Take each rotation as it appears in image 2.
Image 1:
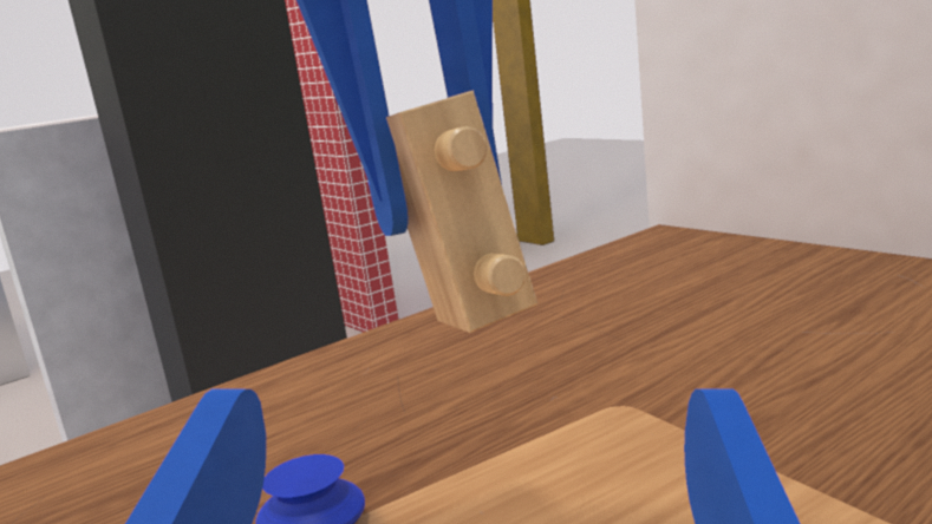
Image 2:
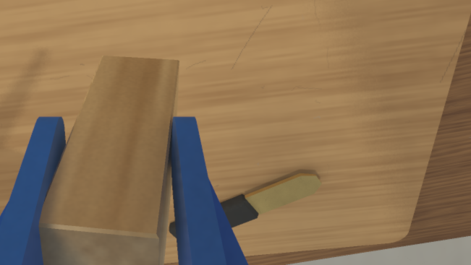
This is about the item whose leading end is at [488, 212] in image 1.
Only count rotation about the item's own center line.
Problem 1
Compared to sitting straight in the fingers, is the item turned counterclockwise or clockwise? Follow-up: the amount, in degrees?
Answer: 7° clockwise
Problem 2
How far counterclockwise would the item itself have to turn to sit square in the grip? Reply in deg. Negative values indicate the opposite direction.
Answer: 7
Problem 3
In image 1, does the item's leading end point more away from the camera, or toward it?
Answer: toward
